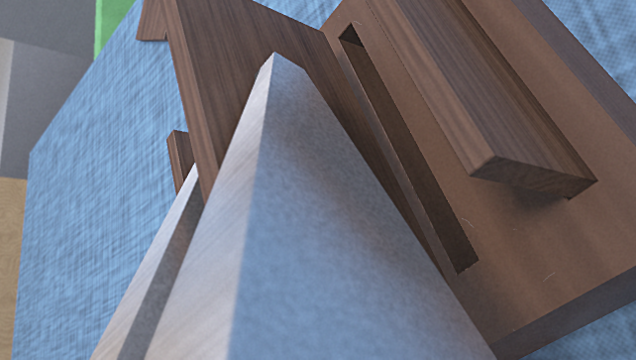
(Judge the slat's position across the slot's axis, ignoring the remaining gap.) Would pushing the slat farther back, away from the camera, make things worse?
No

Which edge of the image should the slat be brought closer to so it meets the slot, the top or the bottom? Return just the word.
top

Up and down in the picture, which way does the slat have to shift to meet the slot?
Up

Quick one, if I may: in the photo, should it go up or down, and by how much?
Up, 4.0 mm

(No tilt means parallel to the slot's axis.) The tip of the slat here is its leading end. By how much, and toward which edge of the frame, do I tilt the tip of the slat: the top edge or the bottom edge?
3° toward the top edge

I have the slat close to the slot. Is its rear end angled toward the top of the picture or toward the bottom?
Top

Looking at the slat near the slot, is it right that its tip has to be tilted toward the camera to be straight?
Yes

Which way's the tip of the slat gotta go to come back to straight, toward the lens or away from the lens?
Toward

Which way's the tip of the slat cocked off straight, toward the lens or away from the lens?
Away
